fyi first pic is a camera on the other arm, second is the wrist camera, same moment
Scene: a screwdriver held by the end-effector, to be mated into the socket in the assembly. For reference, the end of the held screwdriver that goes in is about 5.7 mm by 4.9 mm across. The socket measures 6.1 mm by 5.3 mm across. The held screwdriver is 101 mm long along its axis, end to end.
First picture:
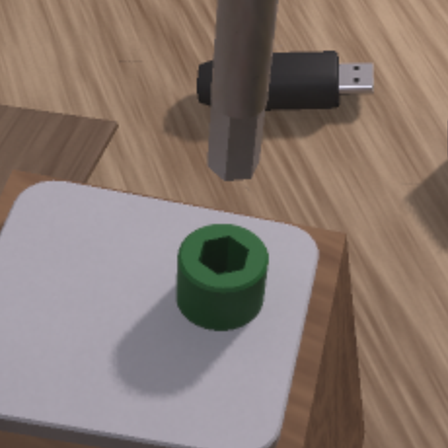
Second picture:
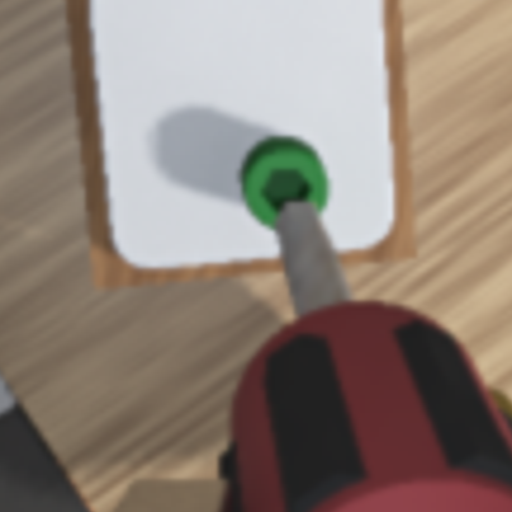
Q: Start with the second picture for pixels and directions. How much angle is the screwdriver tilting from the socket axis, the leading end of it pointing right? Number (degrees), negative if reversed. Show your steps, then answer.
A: Leading end at (298, 222)
50 mm back along its center line: (343, 370)
If it were straight, that would be at (343, 370)
The difference has a component of 0.0 px left
At about 11.79 px/mm, that's 0.0 / 11.79 = 0.0 mm
Its tail end leans asin(0.0 / 50) = 0° that way
So: 0

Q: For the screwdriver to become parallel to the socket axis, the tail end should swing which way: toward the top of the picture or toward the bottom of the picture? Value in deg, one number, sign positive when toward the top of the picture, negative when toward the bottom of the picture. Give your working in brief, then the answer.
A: Leading end at (298, 222)
50 mm back along its center line: (343, 370)
If it were straight, that would be at (343, 370)
The difference has a component of 0.0 px toward the top of the picture
At about 11.1 px/mm, that's 0.0 / 11.1 = 0.0 mm
Its tail end leans asin(0.0 / 50) = 0° that way
So: 0

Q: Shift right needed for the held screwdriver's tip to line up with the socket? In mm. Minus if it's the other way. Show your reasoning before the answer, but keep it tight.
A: Leading end at (298, 222), socket at (286, 190)
Gap along the axis ≈ 15.0 mm
Pushed straight in, it lands at (289, 191)
Its miss has a component of 2.6 px right
Scale that way ≈ 8.41 px/mm
Offset = 2.6 / 8.41 = 0.3 mm
So: -0.3
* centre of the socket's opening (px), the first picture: (223, 255)
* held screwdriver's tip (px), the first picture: (233, 165)
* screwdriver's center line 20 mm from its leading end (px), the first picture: (245, 24)
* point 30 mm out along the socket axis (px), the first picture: (240, 64)
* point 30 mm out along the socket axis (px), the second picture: (306, 258)
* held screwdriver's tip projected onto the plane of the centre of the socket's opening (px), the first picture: (225, 253)

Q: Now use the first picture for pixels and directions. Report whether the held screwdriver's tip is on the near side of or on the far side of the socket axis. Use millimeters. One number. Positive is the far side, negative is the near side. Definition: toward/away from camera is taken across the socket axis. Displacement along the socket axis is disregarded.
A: 0.3

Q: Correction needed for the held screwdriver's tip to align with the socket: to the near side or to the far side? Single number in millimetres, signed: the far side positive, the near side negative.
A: -0.3
